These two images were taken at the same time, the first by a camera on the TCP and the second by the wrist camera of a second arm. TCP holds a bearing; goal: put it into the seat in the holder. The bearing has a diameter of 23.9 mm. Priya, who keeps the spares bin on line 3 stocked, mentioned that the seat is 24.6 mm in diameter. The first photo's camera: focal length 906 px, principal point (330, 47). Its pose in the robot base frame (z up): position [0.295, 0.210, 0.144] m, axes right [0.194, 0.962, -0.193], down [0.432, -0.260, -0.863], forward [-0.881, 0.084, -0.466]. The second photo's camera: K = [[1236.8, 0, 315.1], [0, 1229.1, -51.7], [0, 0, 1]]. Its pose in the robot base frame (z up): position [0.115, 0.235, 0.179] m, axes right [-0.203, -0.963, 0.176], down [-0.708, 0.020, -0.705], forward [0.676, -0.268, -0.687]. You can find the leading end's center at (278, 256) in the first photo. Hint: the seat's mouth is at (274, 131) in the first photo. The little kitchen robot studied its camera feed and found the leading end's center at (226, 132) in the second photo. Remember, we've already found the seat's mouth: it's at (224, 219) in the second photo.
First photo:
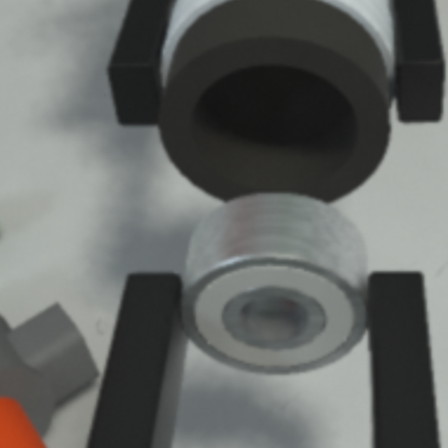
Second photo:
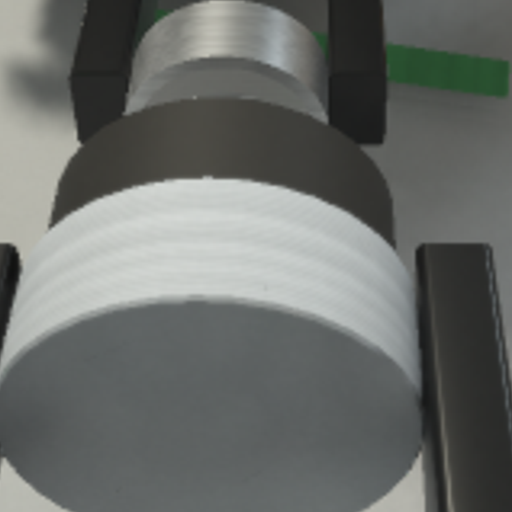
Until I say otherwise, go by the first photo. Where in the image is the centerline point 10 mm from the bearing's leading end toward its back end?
(274, 317)
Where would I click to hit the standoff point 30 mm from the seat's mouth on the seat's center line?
(260, 296)
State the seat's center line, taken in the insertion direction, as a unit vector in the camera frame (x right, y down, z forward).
[0.01, -0.59, 0.81]
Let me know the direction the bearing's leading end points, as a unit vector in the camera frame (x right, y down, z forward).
[0.01, -0.59, 0.81]
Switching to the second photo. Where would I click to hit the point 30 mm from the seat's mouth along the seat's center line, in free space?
(239, 28)
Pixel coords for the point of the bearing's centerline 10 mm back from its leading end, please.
(231, 74)
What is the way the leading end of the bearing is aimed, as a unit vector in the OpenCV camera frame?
[0.00, 0.60, -0.80]
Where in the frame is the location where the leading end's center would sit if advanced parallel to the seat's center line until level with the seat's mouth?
(216, 258)
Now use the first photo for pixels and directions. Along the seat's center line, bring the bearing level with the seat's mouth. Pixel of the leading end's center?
(284, 161)
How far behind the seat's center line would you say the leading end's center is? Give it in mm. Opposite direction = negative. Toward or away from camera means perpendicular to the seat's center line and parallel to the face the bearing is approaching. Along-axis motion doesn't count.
5.9
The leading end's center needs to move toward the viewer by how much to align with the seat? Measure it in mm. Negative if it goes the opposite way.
5.9
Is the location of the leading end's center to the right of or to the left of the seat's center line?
right
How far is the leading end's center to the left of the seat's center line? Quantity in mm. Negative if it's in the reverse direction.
-1.8
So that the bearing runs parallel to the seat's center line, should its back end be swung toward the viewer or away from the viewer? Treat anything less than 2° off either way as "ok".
ok
